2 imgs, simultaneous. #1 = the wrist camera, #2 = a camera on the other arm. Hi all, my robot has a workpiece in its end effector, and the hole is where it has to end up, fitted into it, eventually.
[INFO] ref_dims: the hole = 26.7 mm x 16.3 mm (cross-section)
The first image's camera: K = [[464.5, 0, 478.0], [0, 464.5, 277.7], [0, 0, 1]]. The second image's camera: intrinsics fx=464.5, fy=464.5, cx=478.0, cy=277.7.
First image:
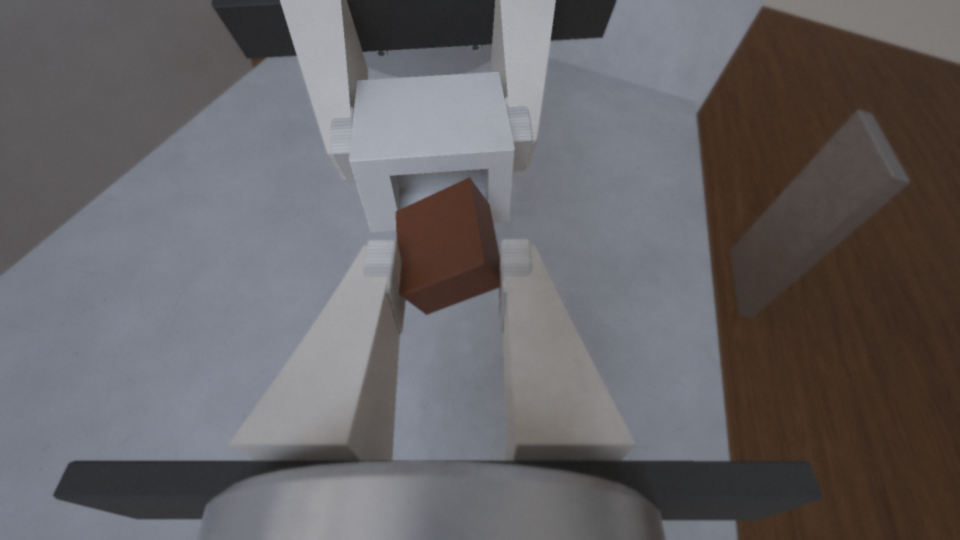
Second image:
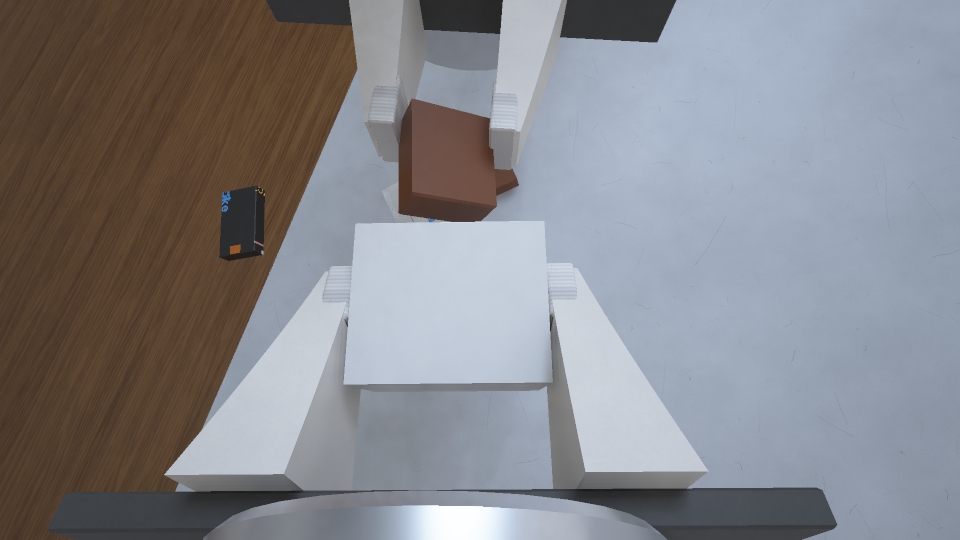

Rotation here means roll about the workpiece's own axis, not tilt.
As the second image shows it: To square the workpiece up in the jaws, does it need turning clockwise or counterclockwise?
counterclockwise
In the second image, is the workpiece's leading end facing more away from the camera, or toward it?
toward
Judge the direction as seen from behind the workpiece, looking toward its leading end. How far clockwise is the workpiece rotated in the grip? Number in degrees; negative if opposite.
-26
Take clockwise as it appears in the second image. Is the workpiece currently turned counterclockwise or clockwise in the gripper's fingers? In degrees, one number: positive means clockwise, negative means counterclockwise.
26
